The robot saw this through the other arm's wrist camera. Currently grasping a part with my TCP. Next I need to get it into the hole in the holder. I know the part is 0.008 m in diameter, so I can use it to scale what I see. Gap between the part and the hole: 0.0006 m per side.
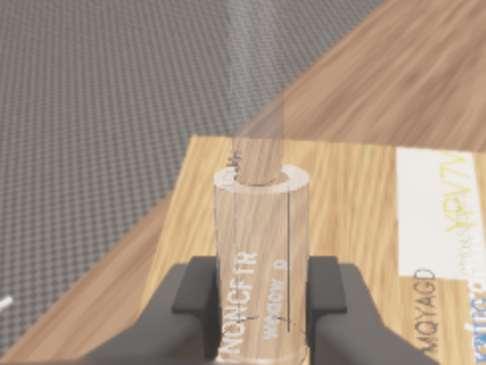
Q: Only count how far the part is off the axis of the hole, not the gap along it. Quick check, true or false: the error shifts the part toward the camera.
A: True
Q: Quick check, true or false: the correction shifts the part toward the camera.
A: False
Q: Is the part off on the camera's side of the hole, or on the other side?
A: the camera's side
